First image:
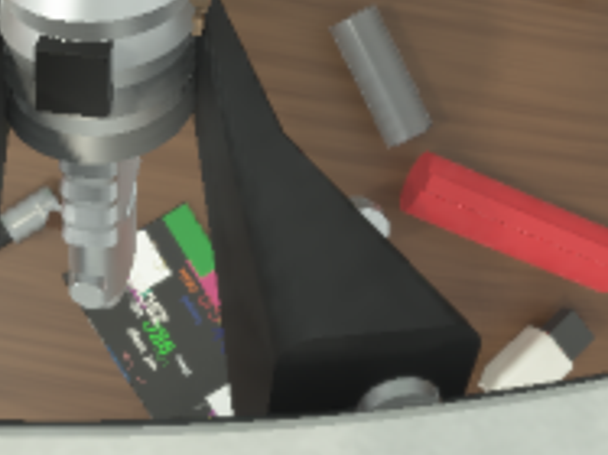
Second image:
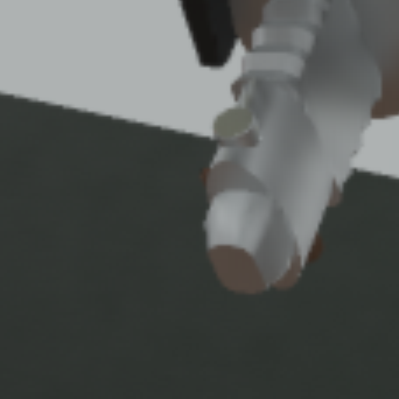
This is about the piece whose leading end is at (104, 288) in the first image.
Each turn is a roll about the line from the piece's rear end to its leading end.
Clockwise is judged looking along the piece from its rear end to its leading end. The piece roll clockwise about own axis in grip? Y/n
Yes

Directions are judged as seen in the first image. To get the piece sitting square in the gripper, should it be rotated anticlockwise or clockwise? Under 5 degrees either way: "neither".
Anticlockwise
